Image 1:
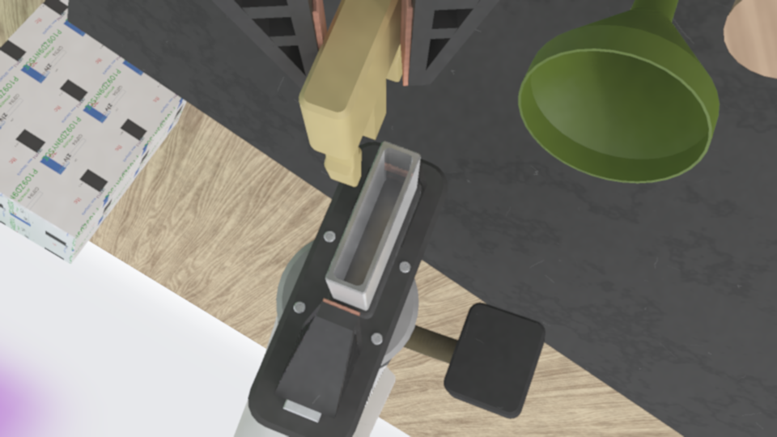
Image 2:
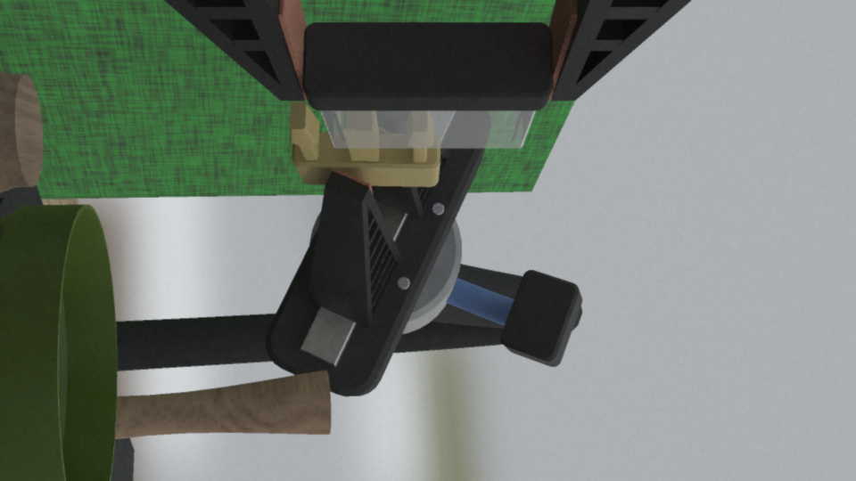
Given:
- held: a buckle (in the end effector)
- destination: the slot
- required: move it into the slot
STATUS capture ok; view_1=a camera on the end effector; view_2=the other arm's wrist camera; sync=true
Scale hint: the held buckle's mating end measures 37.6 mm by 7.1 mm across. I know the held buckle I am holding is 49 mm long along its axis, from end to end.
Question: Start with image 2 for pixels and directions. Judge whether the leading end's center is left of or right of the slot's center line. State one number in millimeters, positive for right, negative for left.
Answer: -15.8

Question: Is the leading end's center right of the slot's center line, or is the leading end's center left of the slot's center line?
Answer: Left

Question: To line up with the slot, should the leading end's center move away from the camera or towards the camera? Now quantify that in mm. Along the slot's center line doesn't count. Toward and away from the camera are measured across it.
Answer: Towards, 10.4 mm

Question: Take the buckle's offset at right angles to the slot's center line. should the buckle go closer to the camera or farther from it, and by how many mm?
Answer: closer to the camera, 10.4 mm

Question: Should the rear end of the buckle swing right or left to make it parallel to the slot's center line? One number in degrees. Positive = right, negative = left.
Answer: +0.6

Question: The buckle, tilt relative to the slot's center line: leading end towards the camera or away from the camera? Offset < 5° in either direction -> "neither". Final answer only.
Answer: neither

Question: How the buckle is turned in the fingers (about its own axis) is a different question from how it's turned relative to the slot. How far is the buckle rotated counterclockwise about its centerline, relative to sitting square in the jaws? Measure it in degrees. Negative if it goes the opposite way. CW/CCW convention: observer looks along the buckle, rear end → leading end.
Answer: -23.6
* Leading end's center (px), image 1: [367, 122]
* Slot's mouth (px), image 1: [374, 215]
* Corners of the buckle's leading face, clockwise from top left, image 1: [377, 61], [403, 70], [356, 187], [329, 177]
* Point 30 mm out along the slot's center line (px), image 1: [371, 178]
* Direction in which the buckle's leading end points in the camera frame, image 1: [0.00, 0.28, 0.96]
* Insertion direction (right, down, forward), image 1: [0.00, 0.27, 0.96]
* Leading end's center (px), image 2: [359, 116]
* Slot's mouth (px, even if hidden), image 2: [428, 124]
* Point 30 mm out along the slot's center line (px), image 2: [428, 162]
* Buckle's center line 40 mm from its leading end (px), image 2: [368, 162]
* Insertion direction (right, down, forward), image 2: [0.00, -0.19, -0.98]
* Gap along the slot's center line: 18.1 mm
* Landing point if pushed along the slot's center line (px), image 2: [352, 89]
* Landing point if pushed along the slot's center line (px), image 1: [369, 149]
